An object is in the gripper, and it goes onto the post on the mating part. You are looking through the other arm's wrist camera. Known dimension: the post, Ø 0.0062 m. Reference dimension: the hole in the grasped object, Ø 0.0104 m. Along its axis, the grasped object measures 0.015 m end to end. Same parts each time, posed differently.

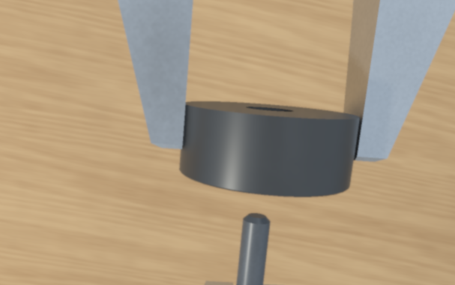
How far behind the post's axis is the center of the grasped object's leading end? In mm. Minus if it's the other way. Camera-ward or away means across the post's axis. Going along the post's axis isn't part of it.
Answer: +1.4
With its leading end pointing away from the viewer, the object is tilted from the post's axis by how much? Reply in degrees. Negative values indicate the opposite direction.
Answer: 0
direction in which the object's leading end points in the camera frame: [-0.07, 0.98, 0.20]
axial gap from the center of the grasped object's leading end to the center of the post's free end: 8.8 mm

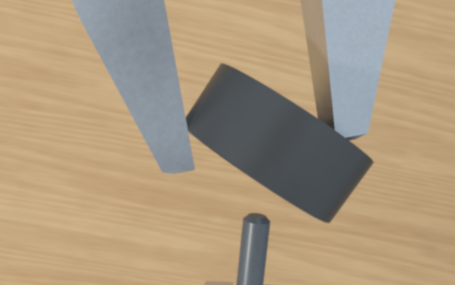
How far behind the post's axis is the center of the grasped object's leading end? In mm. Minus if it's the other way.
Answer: -3.8
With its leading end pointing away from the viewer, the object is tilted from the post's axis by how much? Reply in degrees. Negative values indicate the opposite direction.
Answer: -7
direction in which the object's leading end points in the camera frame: [-0.55, 0.82, 0.15]
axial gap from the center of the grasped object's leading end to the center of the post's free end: 10.5 mm

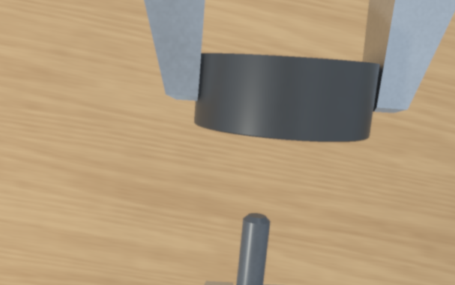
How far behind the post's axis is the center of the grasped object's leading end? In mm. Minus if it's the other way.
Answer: +1.5
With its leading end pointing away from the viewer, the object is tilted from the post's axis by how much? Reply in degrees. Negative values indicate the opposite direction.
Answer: 0
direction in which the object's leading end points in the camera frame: [-0.06, 0.98, 0.21]
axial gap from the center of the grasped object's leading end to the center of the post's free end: 19.6 mm

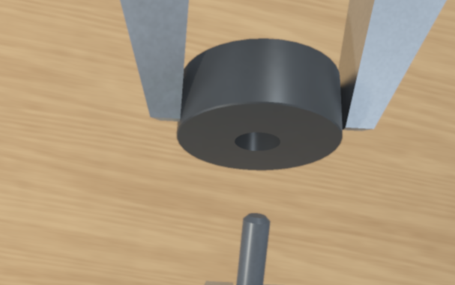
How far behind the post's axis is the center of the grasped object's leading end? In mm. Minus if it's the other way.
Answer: +5.6
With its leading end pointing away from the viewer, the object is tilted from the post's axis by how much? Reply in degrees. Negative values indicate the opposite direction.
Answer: -31
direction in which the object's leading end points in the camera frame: [-0.07, 0.94, -0.34]
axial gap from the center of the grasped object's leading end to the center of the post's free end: 15.8 mm

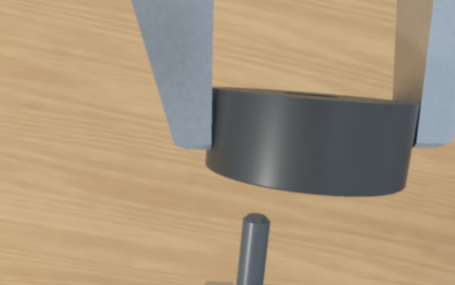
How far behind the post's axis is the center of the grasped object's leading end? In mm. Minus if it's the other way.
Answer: -11.6
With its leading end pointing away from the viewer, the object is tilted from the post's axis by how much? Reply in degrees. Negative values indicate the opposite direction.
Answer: 0
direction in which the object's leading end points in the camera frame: [-0.07, 0.98, 0.20]
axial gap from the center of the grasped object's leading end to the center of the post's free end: 13.0 mm
